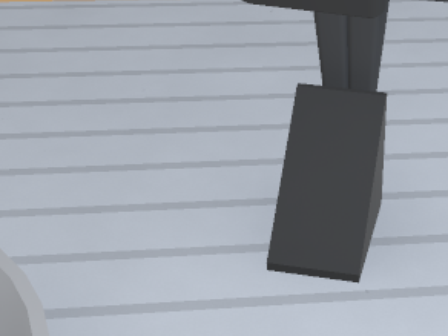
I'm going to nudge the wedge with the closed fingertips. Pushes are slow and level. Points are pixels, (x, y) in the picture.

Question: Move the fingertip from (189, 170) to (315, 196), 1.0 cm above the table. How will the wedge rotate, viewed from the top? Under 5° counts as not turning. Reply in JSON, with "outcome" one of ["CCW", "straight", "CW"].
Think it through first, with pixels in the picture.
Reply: In the picture, it goes mostly right.
The center of mass is at (331, 186). Projected to the push's height, it's at (331, 200).
The push's line passes through the center of mass.
Pushing right, through the center of mass, slides it with almost no turn.
Answer: {"outcome": "straight"}
